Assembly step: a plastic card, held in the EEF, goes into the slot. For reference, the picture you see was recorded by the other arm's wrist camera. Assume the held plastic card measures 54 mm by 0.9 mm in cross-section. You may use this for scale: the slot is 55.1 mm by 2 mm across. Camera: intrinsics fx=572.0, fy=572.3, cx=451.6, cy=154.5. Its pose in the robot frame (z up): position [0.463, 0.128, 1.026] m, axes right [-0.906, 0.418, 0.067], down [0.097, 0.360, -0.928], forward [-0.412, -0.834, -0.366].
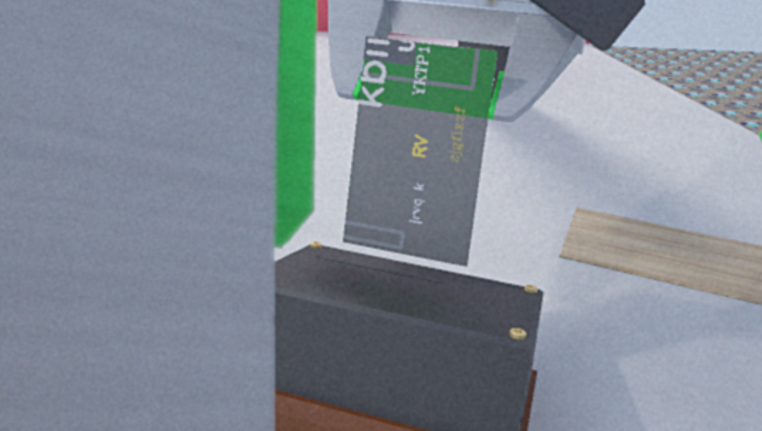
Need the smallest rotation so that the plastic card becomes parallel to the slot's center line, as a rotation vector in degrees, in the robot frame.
[0, 0, 0]
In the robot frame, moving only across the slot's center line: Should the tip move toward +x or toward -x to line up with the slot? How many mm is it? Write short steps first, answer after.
Move to the right ≈ -9.6 mm, along [-0.92, 0.39, -0.08]
Move further from the camera ≈ 5.2 mm, along [-0.36, -0.90, -0.25]
x: -9.6 × -0.92 + 5.2 × -0.36 = 7.0 mm
Answer: +x, 7.0 mm
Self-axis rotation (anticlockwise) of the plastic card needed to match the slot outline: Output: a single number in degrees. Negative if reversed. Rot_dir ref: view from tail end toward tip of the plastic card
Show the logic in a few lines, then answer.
Across its tip, its midline runs from [345, 242] to [464, 266]
Matched to the slot, that would run from [345, 242] to [464, 266]
So it's rolled about 0°
Answer: 0
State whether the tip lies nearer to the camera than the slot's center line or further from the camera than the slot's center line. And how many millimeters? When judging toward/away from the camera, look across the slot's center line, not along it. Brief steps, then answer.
Tip at [403, 254], slot at [378, 269]
Gap along the axis ≈ 9.0 mm
Pushed straight in, it lands at [400, 275]
Its miss has a component of 4.1 px nearer to the camera
Scale that way ≈ 0.79 px/mm
Offset = 4.1 / 0.79 = 5.2 mm
Answer: Nearer, 5.2 mm
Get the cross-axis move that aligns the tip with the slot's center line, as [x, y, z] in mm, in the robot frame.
[7.0, -8.4, -0.6]
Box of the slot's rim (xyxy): [318, 256, 441, 282]
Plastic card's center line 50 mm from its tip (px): [418, 133]
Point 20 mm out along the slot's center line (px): [384, 222]
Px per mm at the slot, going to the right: 2.4
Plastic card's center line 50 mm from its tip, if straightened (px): [418, 133]
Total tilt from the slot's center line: 0°
